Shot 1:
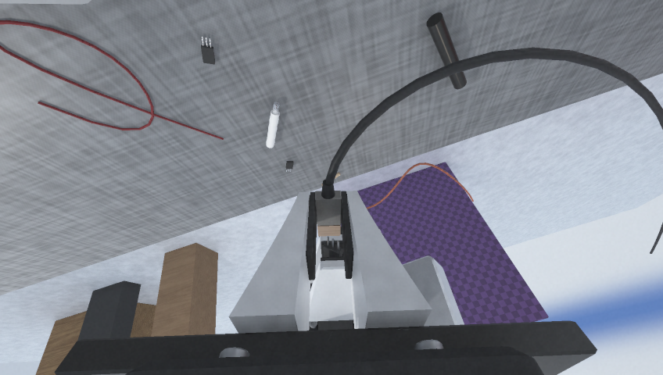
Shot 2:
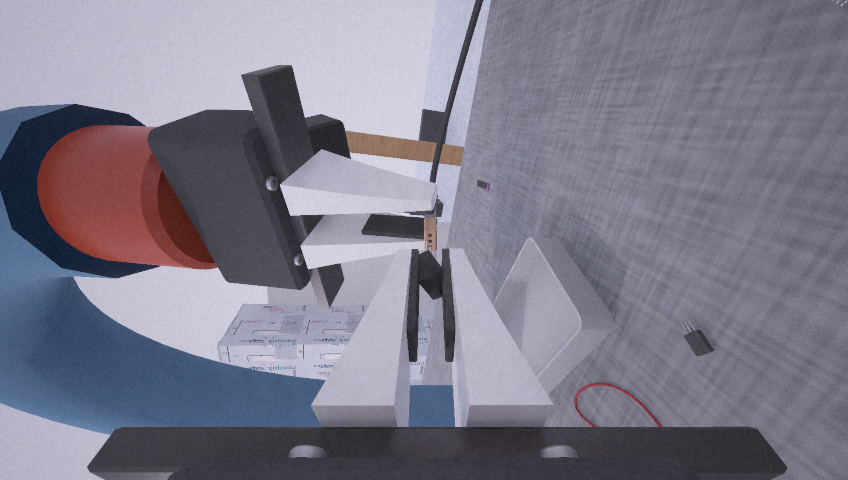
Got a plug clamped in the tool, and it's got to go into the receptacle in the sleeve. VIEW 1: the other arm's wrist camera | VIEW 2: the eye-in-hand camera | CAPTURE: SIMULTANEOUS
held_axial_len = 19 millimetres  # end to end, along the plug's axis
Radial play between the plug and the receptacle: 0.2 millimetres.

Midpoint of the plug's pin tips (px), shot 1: (333, 239)
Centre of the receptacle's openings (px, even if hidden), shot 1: (329, 232)
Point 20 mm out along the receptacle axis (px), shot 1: (329, 255)
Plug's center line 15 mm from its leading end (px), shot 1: (333, 255)
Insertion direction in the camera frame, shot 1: [0.00, -0.68, -0.73]
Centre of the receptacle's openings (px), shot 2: (430, 241)
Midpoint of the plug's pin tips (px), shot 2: (430, 247)
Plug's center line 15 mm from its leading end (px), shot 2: (430, 279)
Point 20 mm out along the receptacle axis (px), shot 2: (430, 281)
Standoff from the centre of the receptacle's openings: 5.7 mm
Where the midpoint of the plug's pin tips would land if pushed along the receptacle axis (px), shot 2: (430, 237)
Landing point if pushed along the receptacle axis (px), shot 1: (332, 232)
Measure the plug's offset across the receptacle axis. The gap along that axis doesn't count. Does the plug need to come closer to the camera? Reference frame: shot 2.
No.
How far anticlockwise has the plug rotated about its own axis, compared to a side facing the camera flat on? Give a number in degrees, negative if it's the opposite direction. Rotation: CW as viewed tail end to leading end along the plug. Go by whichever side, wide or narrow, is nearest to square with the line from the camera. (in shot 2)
30
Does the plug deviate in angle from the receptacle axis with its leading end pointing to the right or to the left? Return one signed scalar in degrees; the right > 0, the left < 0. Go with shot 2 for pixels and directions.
0
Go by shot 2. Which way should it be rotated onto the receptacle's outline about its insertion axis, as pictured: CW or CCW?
CW
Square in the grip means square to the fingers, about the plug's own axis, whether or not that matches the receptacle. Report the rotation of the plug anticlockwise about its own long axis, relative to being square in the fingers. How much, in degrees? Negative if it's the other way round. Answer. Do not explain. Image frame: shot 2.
30
